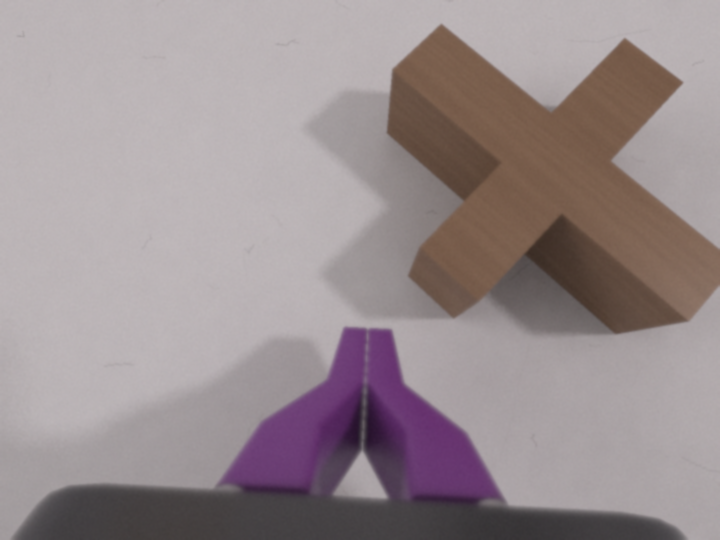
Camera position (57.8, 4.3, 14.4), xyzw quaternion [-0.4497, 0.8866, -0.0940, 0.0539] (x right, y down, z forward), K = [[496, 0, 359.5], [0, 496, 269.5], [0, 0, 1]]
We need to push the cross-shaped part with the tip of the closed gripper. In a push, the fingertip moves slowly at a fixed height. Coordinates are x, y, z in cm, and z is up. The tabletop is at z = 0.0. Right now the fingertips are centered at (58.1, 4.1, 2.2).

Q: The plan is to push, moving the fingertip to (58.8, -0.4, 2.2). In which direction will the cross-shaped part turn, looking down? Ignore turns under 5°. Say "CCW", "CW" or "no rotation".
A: no rotation
